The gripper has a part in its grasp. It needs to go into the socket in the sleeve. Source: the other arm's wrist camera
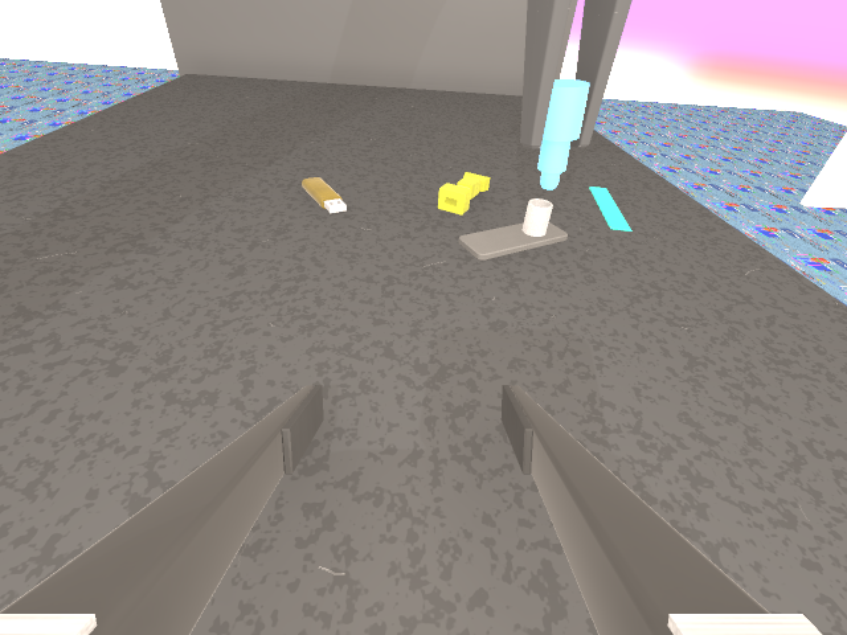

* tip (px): [548, 187]
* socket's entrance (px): [540, 203]
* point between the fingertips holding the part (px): [554, 146]
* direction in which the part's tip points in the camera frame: [0.02, 0.78, 0.62]
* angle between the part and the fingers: 9 degrees
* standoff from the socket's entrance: 12.1 mm
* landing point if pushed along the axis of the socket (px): [543, 205]
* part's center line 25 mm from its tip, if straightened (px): [559, 145]
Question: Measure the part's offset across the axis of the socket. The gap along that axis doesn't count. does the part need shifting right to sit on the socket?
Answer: no
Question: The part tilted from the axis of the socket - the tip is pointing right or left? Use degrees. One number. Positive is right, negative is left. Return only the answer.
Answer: 5
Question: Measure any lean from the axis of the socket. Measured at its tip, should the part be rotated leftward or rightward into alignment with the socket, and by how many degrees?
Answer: Leftward, 5°
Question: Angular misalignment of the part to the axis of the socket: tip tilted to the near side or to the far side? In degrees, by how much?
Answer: far side, 2 degrees
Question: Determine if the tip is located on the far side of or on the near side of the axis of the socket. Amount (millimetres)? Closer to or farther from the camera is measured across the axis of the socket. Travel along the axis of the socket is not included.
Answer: Can't tell exactly from this view: somewhere between 11.0 mm to the near side and 1.0 mm to the near side. A closer look or another angle would help.
